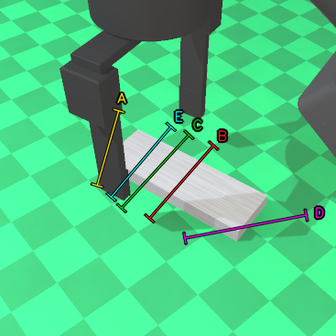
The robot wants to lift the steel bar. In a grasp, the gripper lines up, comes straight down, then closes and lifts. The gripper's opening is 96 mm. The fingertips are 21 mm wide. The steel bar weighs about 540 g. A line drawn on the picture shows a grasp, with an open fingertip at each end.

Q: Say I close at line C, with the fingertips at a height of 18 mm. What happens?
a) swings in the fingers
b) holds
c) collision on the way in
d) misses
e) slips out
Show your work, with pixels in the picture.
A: Open fingertips: (121, 208) and (188, 134)
Way in: clear.
Between the pads: nothing. They close 6 mm short of it.
Answer: d
